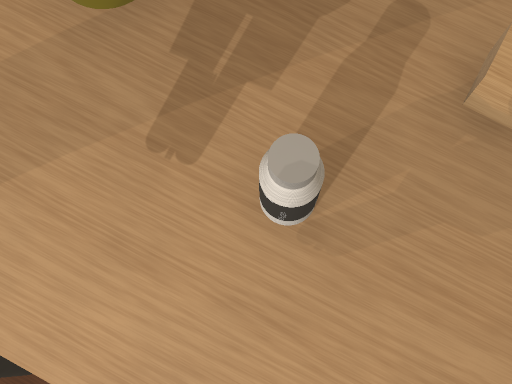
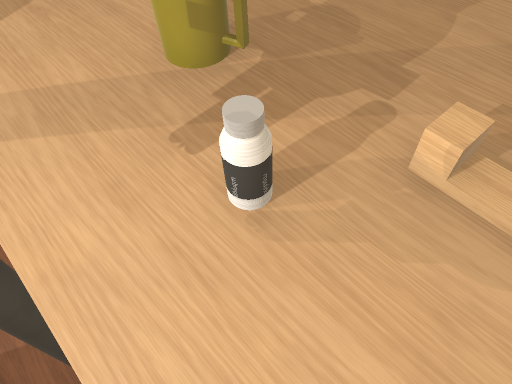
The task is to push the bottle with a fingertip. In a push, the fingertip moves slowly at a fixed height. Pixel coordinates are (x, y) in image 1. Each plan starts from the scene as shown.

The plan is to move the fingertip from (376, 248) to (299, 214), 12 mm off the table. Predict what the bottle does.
It slides along, and stays upright.

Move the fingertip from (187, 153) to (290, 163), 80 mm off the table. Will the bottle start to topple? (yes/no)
yes

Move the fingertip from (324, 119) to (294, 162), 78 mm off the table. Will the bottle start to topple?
Yes
